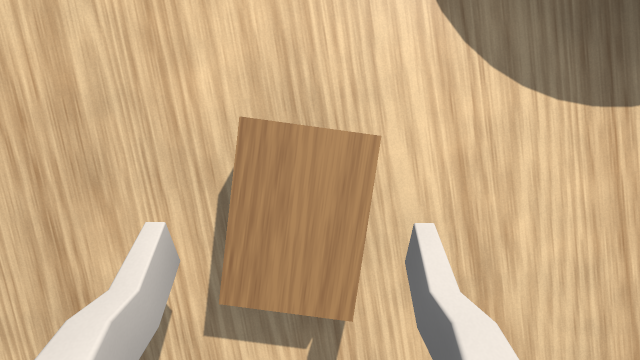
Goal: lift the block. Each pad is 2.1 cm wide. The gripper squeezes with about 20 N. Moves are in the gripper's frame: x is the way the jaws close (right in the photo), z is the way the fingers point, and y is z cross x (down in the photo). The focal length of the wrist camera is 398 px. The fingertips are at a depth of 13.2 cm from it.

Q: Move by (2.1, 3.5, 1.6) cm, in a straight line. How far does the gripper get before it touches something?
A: About 2.3 cm

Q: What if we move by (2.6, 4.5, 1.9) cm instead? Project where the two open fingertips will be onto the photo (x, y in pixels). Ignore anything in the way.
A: (270, 273) and (446, 274)

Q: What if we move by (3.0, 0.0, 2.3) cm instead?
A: (269, 195) and (478, 196)

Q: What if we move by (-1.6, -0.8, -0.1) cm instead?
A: (116, 229) and (363, 230)

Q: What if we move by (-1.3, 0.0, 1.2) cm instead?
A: (147, 216) and (367, 217)

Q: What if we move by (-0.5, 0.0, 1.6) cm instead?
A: (171, 208) and (387, 209)

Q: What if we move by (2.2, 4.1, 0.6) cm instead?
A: (256, 294) and (445, 295)

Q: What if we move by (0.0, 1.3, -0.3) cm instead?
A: (180, 272) and (404, 273)

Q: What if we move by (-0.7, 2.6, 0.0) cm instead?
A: (172, 286) and (380, 287)
